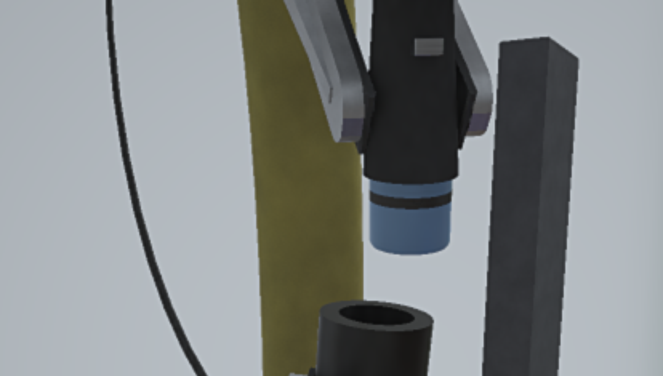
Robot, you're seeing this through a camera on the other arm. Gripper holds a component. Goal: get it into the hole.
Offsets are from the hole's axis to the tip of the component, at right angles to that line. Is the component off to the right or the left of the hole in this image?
The right
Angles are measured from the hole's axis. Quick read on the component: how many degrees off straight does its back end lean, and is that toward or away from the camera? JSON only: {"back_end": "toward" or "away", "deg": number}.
{"back_end": "toward", "deg": 7}
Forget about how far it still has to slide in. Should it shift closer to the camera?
No
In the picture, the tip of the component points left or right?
right
